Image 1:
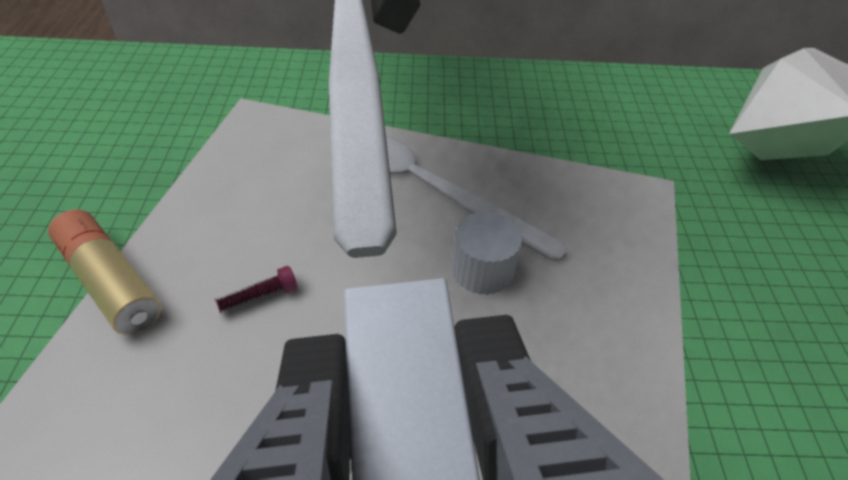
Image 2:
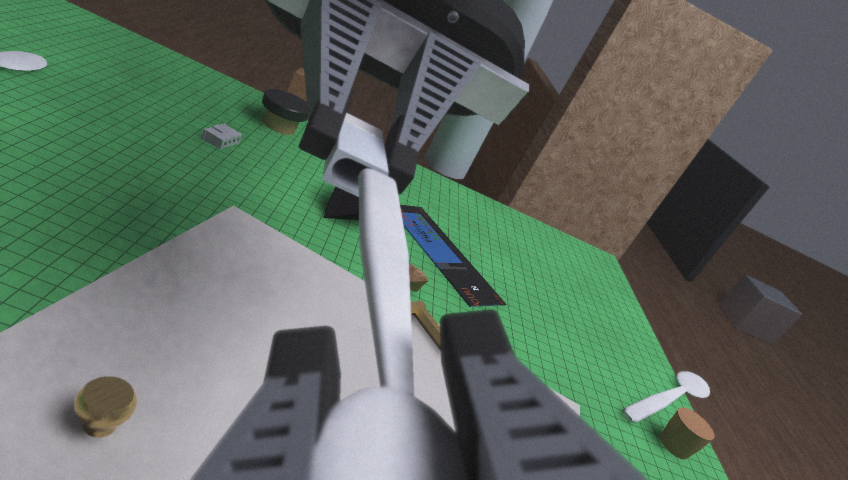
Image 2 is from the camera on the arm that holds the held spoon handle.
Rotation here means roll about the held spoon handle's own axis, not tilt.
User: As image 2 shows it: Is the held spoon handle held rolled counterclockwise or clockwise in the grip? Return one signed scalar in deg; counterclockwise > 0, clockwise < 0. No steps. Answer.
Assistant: -30
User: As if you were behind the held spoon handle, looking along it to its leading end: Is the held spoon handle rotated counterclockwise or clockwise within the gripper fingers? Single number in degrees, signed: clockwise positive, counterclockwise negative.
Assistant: 30
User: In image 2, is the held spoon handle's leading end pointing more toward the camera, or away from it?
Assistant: Away
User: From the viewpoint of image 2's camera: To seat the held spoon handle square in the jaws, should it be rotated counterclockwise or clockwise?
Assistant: Counterclockwise
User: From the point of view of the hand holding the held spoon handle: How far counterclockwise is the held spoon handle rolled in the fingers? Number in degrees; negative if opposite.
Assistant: -30
